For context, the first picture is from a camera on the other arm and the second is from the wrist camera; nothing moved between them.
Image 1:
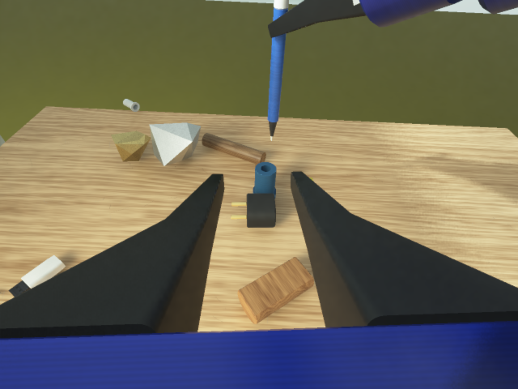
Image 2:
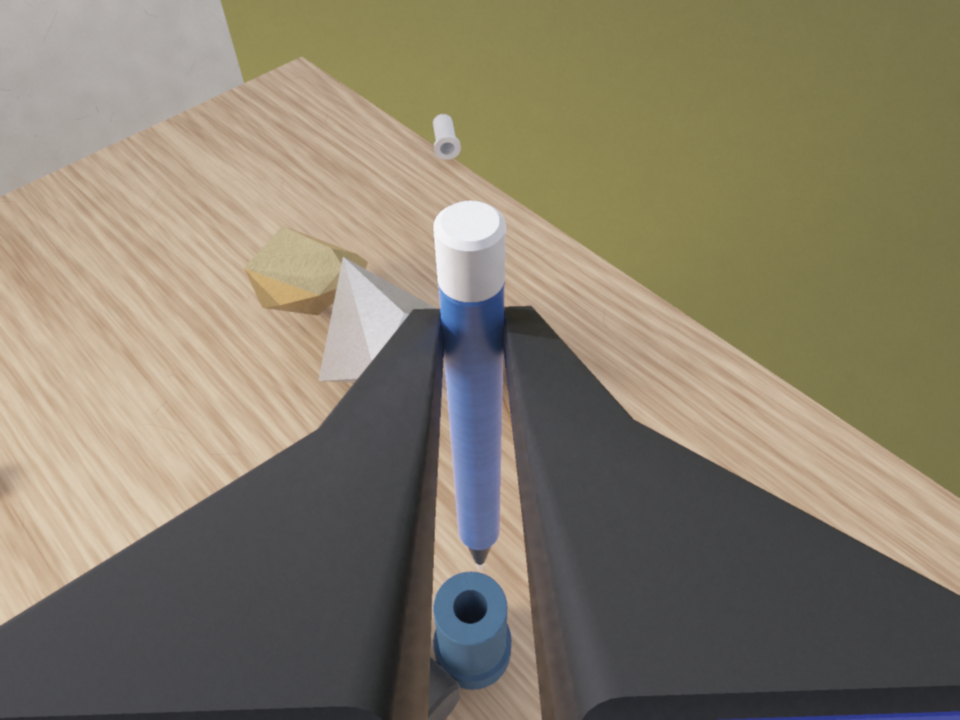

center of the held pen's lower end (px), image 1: [271, 140]
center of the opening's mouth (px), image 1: [265, 168]
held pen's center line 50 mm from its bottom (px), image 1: [274, 94]
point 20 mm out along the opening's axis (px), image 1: [266, 154]
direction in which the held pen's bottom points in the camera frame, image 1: [-0.03, 0.70, 0.71]
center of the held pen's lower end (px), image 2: [480, 568]
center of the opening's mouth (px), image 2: [470, 606]
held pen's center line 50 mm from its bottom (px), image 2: [477, 482]
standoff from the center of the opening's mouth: 36.8 mm
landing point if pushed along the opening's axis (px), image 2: [481, 613]
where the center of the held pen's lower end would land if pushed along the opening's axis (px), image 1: [269, 168]

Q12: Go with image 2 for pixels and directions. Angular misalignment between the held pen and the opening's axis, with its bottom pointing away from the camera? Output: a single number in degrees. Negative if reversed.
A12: 0

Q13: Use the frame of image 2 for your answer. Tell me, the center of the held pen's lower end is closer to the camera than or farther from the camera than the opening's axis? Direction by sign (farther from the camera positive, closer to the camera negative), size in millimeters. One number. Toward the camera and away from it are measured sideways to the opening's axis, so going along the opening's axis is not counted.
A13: -2.5

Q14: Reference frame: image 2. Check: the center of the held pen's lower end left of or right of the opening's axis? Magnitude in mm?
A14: right, 3.5 mm

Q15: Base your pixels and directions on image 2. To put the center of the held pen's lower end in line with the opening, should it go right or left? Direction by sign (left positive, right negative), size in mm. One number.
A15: 3.5

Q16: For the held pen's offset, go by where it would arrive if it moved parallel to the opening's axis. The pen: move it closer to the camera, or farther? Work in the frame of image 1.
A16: Closer

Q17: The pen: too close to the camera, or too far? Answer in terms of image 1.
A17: Too far
